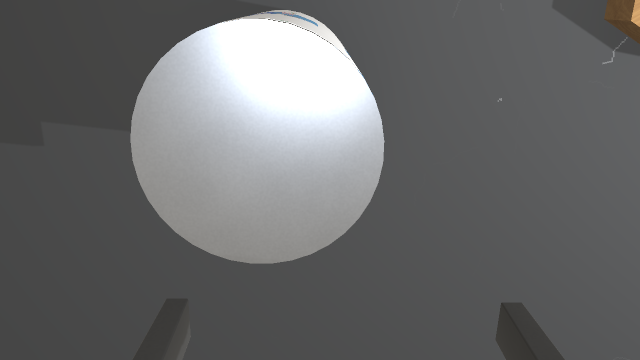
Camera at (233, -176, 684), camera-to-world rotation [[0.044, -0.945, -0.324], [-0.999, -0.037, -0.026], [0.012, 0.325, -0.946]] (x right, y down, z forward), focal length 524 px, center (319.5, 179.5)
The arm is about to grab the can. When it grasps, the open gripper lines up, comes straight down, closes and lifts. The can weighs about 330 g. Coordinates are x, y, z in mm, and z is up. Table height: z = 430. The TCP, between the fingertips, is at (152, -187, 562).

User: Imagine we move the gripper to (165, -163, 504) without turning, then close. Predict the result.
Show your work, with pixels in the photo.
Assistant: Open fingertips: (157, 194) and (386, 198)
Their height above the table: 74 mm
Way in: clear.
The fingers overlap it by 48 mm from their tips.
They meet a corner or a slope.
That's too steep for friction to hold.
Answer: It slips out as the fingers close.

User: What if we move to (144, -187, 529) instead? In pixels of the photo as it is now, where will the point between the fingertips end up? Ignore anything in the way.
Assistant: (337, 284)

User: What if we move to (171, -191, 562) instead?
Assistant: (363, 255)

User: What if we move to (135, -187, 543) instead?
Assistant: (338, 332)

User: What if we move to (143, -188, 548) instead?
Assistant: (342, 319)

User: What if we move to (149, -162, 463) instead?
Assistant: (274, 196)

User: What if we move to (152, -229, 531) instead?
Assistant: (465, 269)

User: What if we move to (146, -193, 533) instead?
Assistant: (356, 285)
